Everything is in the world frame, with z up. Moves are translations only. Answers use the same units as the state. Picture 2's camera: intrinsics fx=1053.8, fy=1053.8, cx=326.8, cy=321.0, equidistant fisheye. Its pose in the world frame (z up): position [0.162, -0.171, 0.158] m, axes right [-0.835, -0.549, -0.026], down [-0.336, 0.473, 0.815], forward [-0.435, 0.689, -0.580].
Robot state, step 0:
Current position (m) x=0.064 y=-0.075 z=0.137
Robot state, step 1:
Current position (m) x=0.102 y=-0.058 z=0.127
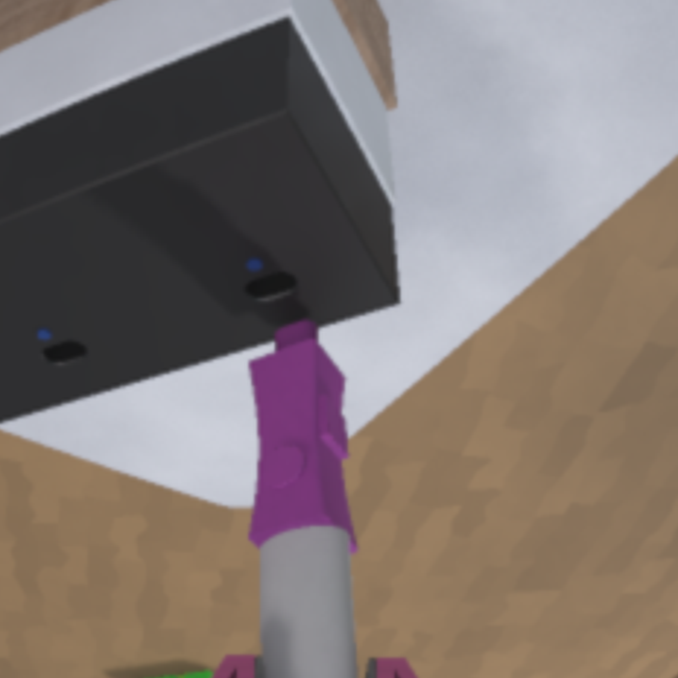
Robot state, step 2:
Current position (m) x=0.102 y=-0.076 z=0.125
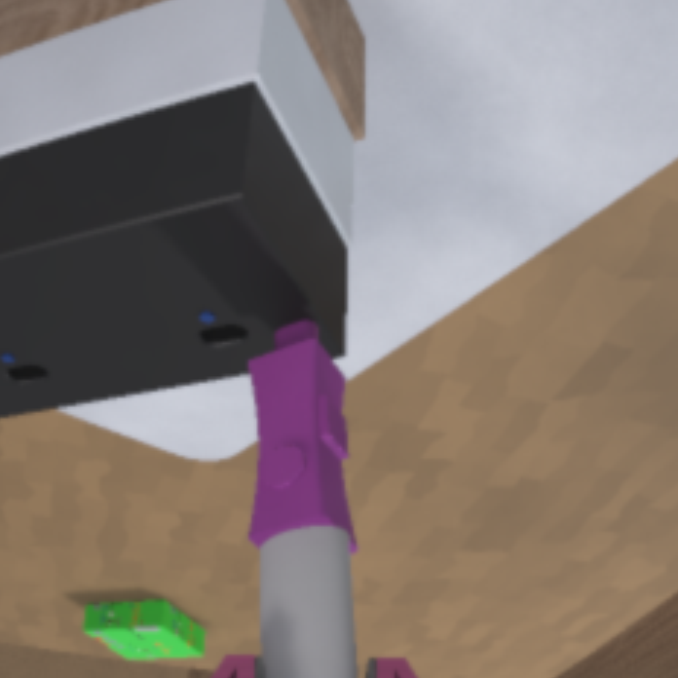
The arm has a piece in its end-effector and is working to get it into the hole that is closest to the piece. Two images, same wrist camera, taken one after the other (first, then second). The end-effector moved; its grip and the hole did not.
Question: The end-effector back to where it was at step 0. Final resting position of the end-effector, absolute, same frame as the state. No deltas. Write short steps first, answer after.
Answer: Now at x=0.102 y=-0.076 z=0.125
Move by x=-0.038 y=0.001 z=0.012
x: 0.102 - 0.038 = 0.064
y: -0.076 + 0.001 = -0.075
z: 0.125 + 0.012 = 0.137
Answer: x=0.064 y=-0.075 z=0.137
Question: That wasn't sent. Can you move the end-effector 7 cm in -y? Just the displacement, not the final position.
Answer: x=0.000 y=-0.070 z=0.000
